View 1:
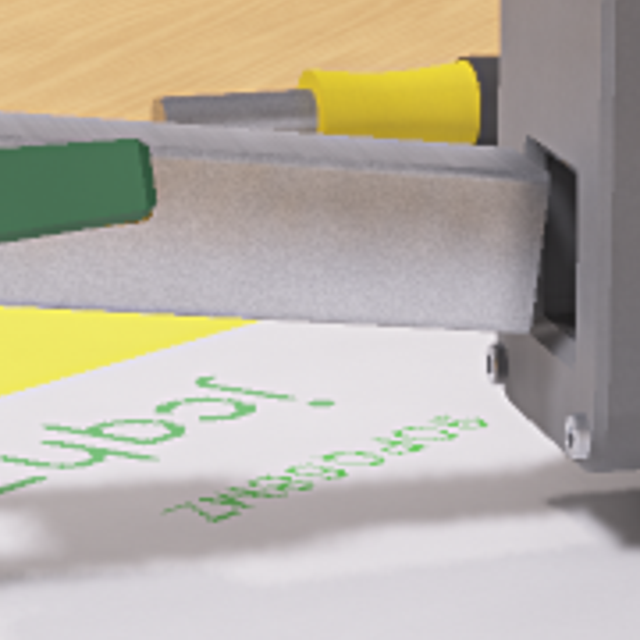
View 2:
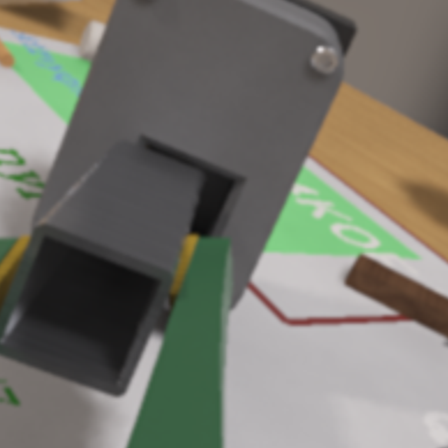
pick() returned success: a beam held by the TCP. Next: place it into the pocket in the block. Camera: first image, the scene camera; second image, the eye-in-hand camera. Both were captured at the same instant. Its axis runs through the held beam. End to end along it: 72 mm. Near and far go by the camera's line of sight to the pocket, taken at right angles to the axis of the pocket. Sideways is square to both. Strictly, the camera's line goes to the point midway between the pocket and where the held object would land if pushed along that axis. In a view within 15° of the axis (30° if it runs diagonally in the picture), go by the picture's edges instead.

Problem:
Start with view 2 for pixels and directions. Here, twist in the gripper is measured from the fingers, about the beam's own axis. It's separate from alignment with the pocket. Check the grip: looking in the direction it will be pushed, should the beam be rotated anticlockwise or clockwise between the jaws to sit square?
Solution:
It should be rotated anticlockwise between the jaws.
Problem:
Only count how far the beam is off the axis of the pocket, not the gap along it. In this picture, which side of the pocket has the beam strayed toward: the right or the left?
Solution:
It has strayed toward the left.
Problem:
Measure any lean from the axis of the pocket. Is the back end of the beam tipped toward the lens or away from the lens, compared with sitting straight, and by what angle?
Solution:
Toward the lens, 6.7°
